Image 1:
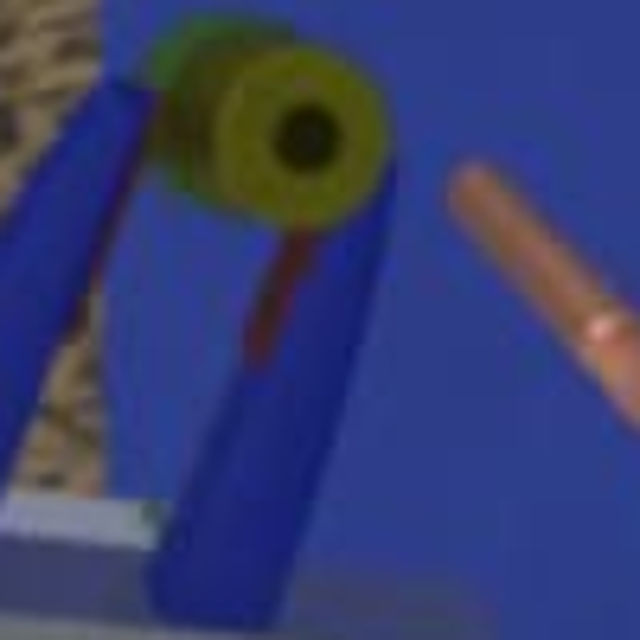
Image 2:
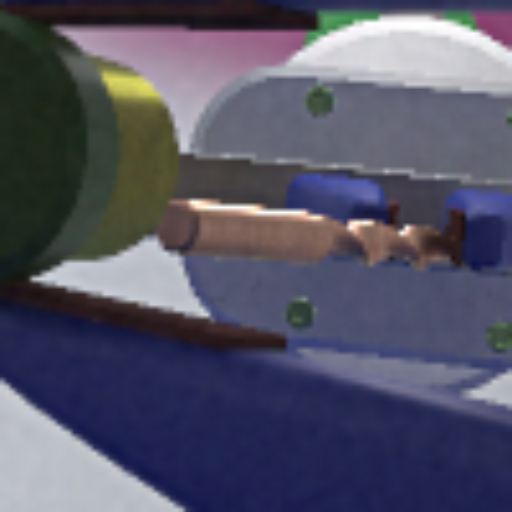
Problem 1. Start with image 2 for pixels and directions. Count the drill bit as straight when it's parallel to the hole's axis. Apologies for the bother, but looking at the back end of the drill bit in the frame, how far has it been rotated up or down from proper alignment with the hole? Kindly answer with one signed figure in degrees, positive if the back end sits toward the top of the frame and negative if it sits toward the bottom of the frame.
-2°

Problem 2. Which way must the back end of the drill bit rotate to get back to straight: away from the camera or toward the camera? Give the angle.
Away from the camera, 15°

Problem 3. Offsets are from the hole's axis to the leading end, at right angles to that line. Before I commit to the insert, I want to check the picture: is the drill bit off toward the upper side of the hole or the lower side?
It's off toward the lower side in the picture.

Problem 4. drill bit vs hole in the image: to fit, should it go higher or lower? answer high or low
high
